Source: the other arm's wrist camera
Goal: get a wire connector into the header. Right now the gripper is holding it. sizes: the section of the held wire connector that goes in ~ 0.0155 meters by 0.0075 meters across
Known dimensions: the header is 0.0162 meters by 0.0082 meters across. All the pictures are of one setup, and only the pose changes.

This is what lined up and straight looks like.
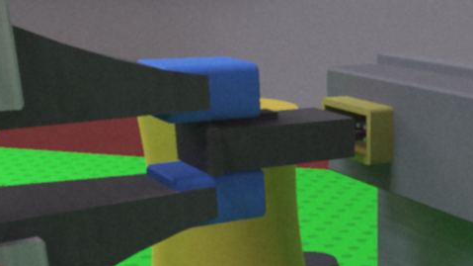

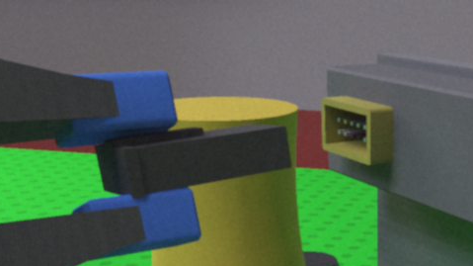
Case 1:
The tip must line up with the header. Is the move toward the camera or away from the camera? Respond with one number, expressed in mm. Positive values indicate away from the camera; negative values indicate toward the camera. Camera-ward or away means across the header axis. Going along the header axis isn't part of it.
1.4
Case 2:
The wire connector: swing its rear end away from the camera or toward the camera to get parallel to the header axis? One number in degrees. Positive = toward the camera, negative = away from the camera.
0
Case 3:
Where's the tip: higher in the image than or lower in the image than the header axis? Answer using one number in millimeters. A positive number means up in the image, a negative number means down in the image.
-1.4
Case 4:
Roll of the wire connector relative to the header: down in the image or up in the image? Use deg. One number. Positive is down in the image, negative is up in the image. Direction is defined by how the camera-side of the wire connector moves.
-8
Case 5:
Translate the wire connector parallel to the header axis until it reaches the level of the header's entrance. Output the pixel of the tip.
(349, 136)
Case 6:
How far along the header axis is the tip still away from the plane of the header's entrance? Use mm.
17.3 mm
